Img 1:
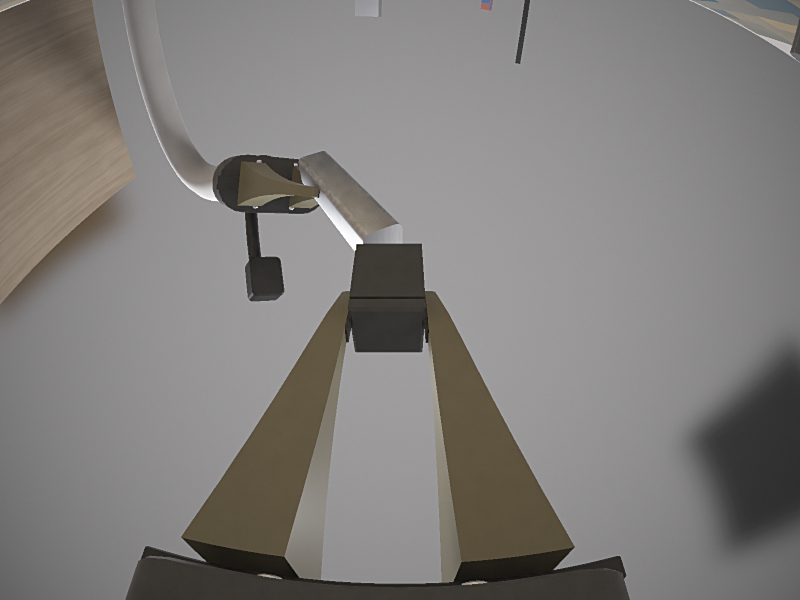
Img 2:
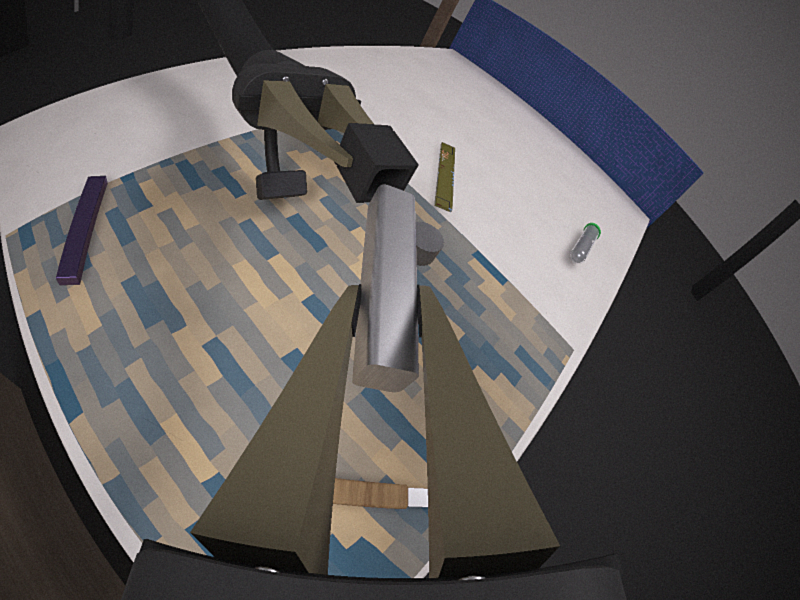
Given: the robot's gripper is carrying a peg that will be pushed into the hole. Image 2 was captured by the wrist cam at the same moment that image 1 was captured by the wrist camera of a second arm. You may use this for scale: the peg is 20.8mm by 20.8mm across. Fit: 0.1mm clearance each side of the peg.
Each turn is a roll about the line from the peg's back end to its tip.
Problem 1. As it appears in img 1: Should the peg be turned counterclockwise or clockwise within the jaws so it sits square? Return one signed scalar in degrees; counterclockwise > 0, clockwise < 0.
-24.7

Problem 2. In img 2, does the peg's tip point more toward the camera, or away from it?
away

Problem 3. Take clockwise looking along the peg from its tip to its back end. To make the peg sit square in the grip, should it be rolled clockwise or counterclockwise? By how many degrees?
clockwise, 24.7°

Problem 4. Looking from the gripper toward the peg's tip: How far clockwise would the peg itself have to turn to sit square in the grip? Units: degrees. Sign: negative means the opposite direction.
-24.7
